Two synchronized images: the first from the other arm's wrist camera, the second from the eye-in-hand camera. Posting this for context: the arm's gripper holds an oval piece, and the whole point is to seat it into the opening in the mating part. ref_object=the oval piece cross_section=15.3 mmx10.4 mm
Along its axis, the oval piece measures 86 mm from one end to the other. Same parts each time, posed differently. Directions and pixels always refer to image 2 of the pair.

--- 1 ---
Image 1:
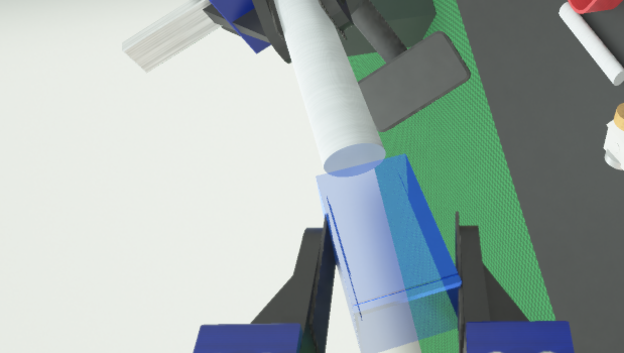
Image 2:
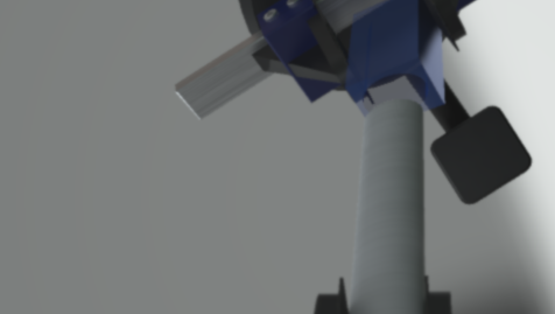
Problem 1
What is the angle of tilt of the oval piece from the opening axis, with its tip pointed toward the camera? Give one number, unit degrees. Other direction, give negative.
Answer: 0
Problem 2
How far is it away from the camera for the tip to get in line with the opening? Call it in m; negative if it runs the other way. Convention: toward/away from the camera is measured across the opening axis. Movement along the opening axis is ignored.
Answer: 0.001
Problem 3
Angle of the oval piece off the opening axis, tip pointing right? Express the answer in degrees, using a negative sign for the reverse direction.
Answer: 0
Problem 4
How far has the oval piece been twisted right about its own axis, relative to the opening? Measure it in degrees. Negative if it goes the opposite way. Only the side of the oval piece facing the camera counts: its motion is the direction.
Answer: 0
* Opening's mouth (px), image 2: (395, 95)
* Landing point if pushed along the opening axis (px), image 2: (394, 92)

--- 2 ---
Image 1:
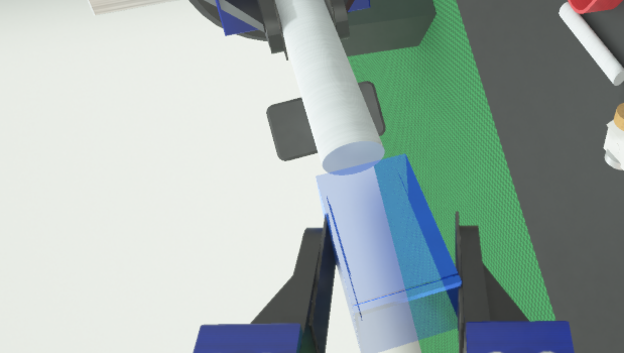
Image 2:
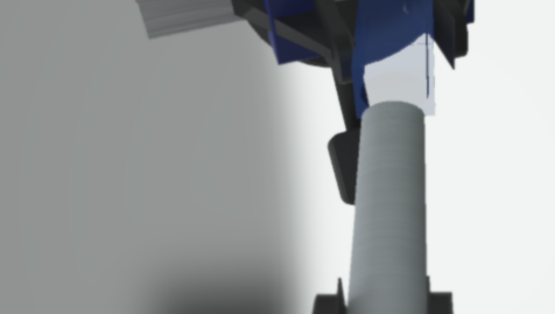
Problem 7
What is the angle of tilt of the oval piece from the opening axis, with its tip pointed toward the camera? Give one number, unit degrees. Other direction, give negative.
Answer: 0
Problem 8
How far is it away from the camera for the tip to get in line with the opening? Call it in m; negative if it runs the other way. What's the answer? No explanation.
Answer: 0.000
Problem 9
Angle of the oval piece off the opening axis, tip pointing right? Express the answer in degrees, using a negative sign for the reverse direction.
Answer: 0
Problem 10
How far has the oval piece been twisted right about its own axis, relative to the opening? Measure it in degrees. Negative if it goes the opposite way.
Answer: 0
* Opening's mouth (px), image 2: (394, 93)
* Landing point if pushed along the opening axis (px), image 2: (394, 93)

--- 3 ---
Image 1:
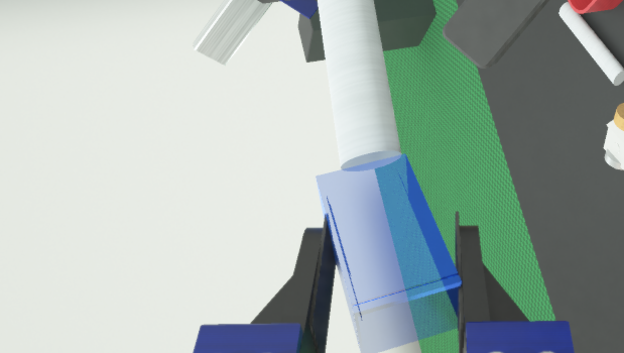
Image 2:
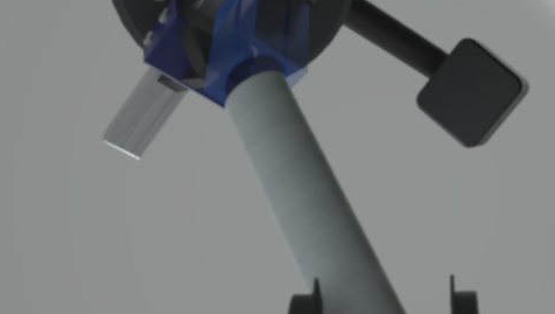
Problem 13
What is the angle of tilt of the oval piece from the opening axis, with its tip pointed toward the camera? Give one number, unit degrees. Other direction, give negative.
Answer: 6
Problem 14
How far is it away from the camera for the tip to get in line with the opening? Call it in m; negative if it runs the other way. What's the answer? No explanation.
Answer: 0.005
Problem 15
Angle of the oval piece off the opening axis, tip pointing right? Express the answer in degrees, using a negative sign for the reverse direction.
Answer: -23
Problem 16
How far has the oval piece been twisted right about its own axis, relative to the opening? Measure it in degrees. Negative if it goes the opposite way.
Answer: 20
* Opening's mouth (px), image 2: (255, 81)
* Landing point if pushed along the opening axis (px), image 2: (257, 66)

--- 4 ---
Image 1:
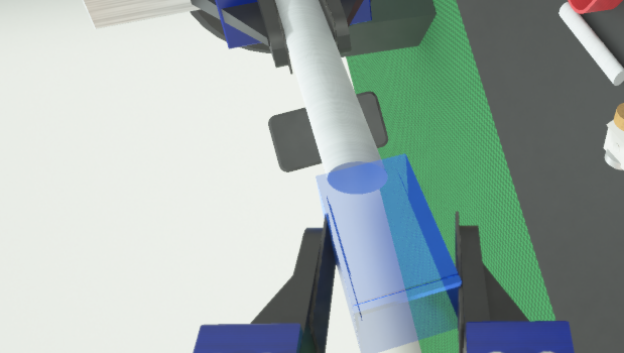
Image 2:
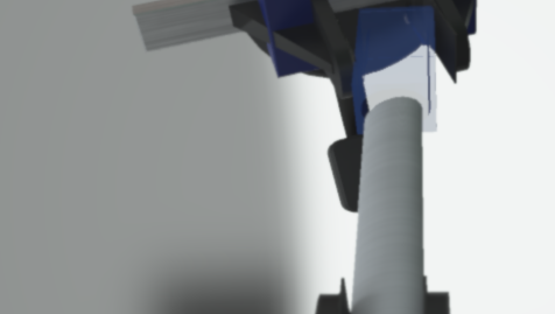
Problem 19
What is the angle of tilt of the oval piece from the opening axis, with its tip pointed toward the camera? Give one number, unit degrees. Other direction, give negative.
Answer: 0
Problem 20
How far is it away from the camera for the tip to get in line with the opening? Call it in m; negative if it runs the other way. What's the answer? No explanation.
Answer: 0.002
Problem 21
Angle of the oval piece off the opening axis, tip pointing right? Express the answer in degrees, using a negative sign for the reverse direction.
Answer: 0
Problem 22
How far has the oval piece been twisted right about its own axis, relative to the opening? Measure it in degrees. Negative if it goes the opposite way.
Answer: -30
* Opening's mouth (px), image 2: (395, 109)
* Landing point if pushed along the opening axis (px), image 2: (393, 103)

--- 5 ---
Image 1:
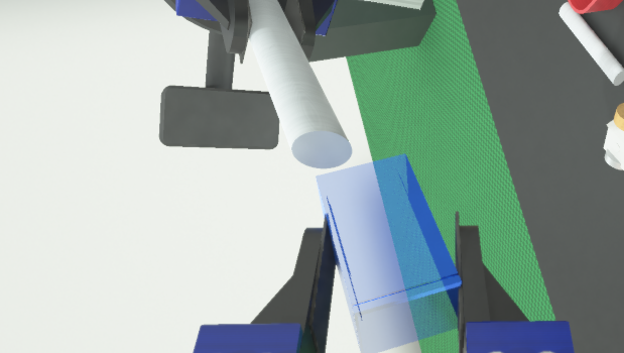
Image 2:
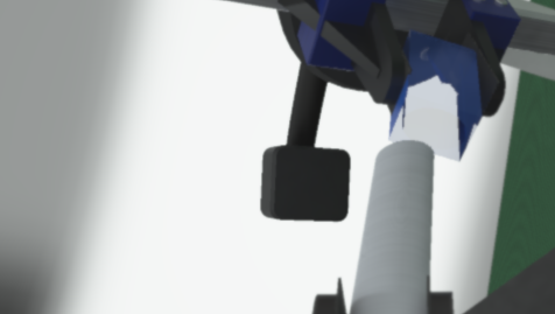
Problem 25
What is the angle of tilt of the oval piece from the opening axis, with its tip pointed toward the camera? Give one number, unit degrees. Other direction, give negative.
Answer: -7
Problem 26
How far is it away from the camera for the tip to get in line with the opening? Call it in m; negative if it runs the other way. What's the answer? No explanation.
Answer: -0.001
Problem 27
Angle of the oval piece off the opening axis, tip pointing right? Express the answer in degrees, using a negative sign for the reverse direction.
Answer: 1
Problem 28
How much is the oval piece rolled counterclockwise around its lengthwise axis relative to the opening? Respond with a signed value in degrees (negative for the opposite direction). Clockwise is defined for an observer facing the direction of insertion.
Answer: 34
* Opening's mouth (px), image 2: (434, 129)
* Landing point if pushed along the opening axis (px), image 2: (405, 132)

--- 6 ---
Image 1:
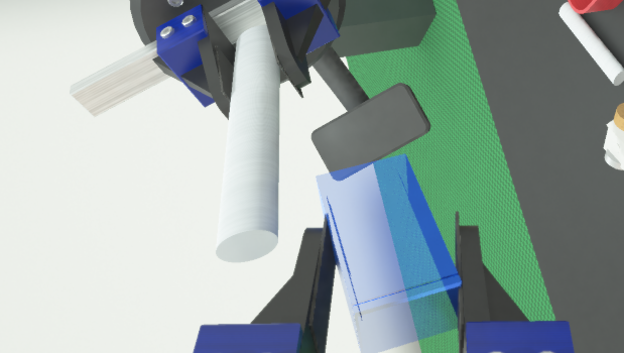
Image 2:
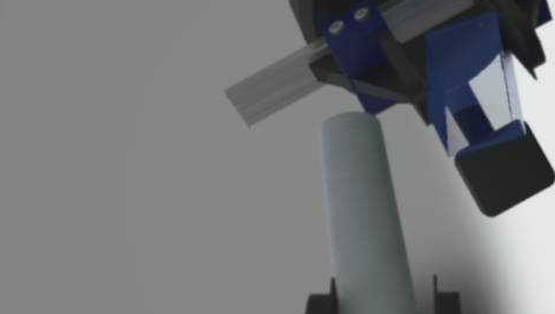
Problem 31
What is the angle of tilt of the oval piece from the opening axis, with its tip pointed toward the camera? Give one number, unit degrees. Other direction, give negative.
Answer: -4
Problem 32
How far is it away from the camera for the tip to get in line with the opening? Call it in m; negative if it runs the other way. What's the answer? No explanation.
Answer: 0.001
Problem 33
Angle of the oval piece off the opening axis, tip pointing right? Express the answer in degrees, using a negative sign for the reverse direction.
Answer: -8
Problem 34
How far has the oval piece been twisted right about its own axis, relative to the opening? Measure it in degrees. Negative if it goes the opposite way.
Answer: 19
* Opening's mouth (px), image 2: (477, 124)
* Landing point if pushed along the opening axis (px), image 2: (350, 122)
